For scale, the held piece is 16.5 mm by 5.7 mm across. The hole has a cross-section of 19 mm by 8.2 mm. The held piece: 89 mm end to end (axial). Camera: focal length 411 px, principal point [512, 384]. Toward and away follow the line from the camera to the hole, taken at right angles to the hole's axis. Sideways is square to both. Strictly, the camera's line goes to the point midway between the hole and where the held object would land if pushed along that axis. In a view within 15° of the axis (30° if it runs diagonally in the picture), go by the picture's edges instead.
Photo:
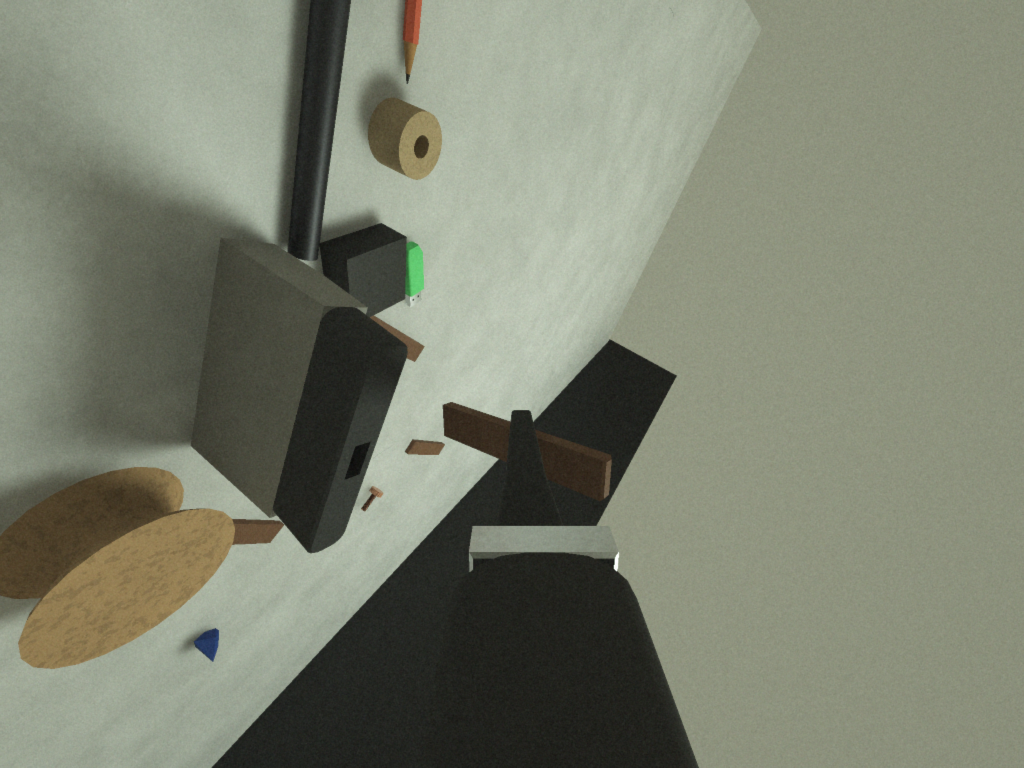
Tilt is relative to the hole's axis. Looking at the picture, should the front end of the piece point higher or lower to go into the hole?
higher
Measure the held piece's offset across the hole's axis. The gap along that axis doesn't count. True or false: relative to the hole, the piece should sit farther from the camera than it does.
False
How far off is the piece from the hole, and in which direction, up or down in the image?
40.9 mm up
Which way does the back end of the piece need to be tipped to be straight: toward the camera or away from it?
The back end needs to be tipped away from the camera.
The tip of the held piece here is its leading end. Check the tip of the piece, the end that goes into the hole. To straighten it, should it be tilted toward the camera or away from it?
Toward the camera
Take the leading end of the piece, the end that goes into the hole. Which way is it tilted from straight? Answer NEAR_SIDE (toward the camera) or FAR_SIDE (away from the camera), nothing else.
FAR_SIDE
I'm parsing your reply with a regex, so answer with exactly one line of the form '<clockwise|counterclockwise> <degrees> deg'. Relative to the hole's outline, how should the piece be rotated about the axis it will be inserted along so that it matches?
clockwise 9 deg
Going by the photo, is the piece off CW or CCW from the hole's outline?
It's off 9° CCW.
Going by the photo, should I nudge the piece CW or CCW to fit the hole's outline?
Nudge it 9° CW.
